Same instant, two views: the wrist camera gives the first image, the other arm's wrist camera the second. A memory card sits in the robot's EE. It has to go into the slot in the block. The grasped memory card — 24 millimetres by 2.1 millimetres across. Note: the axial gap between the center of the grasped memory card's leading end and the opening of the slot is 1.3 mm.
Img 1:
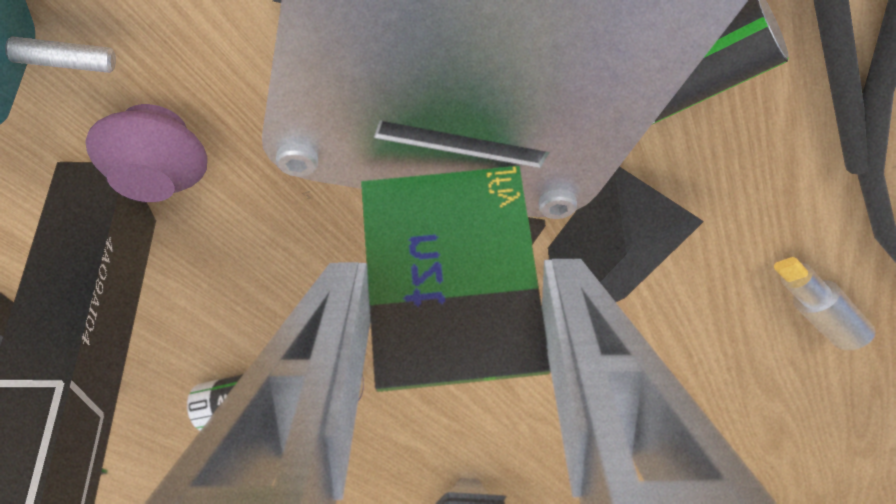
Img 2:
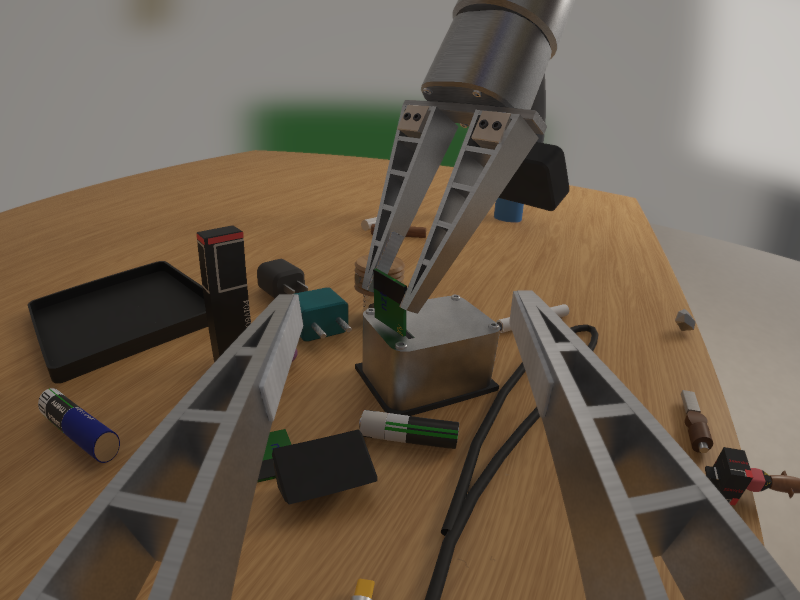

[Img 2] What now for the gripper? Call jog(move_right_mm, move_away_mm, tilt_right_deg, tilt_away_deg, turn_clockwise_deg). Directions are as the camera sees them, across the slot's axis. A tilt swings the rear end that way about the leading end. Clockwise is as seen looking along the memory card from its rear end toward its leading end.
jog(6.5, 1.4, 2, 9, 18)
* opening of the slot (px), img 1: (463,144)
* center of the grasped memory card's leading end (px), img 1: (440,176)
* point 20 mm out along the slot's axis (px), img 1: (466,262)
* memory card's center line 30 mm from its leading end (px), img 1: (462,367)
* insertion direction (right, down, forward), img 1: [-0.01, -0.86, 0.52]
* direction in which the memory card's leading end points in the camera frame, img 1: [-0.10, -0.92, 0.39]
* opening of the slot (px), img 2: (401,327)
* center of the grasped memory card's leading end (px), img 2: (389,326)
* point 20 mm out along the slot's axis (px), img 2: (403,295)
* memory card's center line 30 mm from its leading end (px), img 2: (389,280)
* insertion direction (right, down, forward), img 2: [-0.05, 0.91, 0.41]
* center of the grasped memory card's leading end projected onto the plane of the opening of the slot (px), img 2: (389,328)
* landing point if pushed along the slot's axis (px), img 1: (440,169)
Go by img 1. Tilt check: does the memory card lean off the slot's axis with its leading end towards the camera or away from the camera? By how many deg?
towards, 8.0°
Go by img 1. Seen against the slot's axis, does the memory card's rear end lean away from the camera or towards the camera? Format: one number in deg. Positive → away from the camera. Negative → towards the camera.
8.0
